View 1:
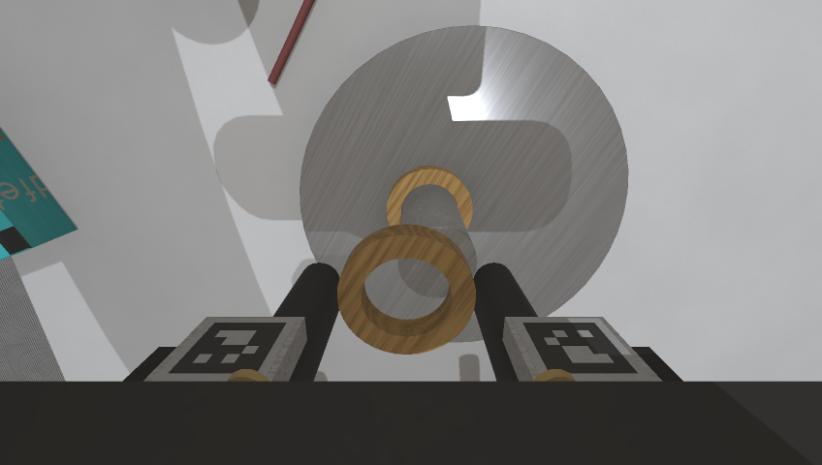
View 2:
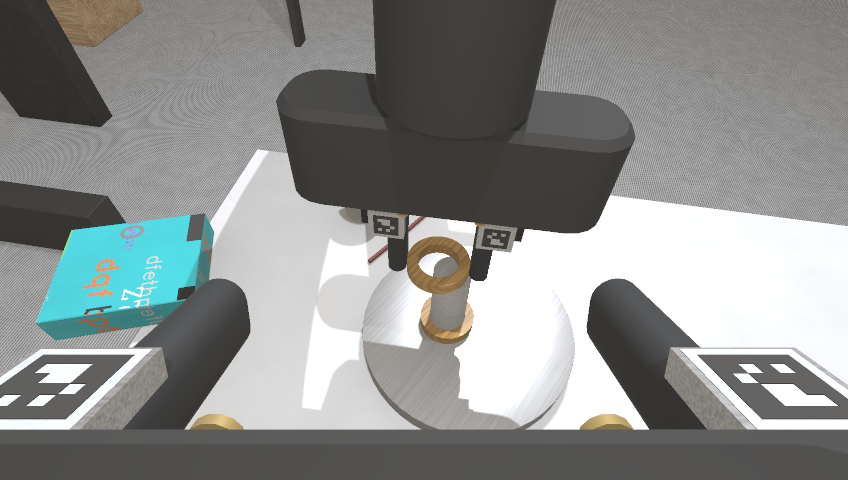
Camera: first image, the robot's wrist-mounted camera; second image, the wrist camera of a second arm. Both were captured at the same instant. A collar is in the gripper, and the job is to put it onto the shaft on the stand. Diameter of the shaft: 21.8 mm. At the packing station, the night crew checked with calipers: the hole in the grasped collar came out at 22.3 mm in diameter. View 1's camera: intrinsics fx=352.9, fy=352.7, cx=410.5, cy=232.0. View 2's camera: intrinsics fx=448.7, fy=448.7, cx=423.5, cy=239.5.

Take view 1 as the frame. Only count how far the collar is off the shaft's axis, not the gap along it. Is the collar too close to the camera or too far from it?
Too far
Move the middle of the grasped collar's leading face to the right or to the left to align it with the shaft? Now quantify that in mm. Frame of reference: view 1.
8.5 mm right
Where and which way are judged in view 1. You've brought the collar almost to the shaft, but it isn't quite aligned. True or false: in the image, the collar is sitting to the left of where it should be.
True
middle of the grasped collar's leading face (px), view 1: (406, 284)
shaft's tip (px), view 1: (437, 263)
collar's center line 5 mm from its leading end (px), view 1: (406, 294)
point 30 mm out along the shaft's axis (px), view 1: (448, 333)
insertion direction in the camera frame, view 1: [0.00, -0.37, 0.93]
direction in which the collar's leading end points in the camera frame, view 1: [0.00, -0.37, 0.93]
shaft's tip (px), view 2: (452, 271)
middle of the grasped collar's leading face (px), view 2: (437, 268)
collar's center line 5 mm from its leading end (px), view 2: (438, 262)
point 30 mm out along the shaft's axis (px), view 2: (457, 236)
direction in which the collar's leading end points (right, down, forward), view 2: [-0.03, 0.65, 0.76]
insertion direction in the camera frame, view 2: [-0.03, 0.65, 0.76]
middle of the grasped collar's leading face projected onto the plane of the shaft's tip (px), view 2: (437, 274)
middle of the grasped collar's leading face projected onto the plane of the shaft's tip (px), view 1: (407, 274)
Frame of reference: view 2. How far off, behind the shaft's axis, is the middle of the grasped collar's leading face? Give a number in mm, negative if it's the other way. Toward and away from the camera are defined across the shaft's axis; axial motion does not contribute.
-3.1
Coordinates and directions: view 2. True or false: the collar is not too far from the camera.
True
